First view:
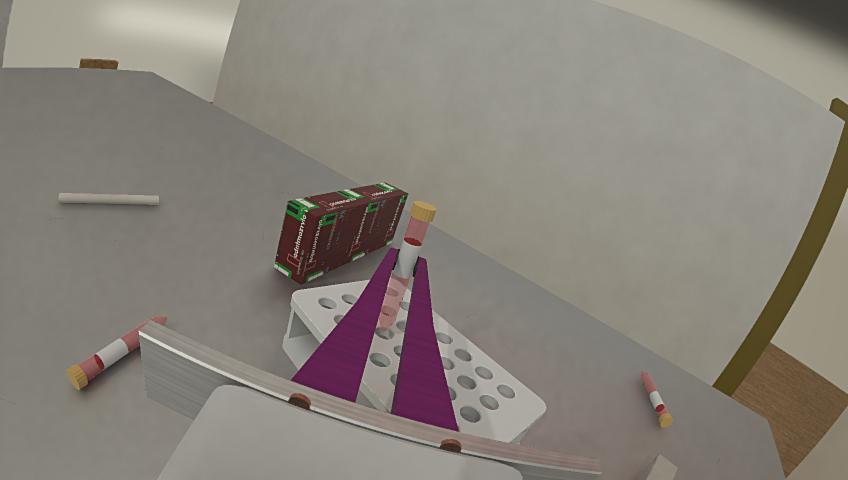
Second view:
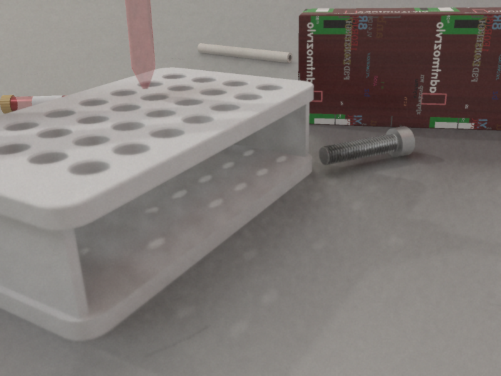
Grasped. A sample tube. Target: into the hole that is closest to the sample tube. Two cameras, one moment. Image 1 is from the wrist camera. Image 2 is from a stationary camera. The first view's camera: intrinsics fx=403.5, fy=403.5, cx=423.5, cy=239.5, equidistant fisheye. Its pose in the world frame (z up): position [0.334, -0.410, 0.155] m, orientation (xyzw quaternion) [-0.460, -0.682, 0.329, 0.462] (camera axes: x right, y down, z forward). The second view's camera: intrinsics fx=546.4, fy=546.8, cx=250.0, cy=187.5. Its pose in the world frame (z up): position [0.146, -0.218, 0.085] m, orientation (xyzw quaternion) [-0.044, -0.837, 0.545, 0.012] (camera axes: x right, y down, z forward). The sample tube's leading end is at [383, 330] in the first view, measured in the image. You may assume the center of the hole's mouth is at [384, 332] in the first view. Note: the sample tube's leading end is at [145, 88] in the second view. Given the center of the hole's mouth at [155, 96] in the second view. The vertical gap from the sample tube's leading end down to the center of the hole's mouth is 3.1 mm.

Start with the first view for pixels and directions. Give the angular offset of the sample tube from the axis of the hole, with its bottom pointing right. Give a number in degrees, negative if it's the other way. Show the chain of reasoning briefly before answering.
Bottom at [383, 330]
50 mm back along its center line: [412, 241]
If it were straight, that would be at [414, 243]
The difference has a component of 2.4 px left
At about 2.25 px/mm, that's 2.4 / 2.25 = 1.1 mm
Its upper end leans asin(1.1 / 50) = 1° that way, so its bottom points right
=> 1
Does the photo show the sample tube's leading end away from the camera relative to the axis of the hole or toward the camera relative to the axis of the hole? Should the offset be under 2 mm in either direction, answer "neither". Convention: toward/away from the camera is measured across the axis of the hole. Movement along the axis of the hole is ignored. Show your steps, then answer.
The first view: bottom at [383, 330], hole at [384, 332]
The second view: bottom at [145, 88], hole at [155, 96]
Let g be the gap along the axis, d the offset away from the first view's camera, and s the offset to the right in the first view
s ≈ -1.0 mm
In the first view it looks 0.6 mm out along the axis: 0.82 g + 0.58 d = 0.6
In the second view it looks -3.3 mm across the axis (right is positive): 1.0 d - 0.05 s = -3.3
Solving: g = 3.1 mm, d = -3.4 mm
=> Toward
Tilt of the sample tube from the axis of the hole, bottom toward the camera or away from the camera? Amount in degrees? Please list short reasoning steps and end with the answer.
If it were straight, the sample tube would be seen about 55° from end-on
It's seen about 56° from end-on
Its upper end leans 56 - 55 = 1° away from the camera, so its bottom points toward the camera
=> 1 degree toward
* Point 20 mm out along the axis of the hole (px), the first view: [396, 301]
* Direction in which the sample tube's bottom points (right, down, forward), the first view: [-0.31, 0.89, 0.34]
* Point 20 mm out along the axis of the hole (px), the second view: [149, 40]
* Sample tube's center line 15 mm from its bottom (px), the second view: [141, 45]
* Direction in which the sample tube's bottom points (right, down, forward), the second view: [0.01, 0.92, 0.38]
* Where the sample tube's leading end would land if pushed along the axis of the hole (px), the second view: [146, 96]
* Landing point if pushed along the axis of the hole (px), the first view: [381, 335]
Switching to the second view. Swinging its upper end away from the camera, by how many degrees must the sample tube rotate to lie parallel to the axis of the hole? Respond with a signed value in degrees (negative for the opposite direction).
-1
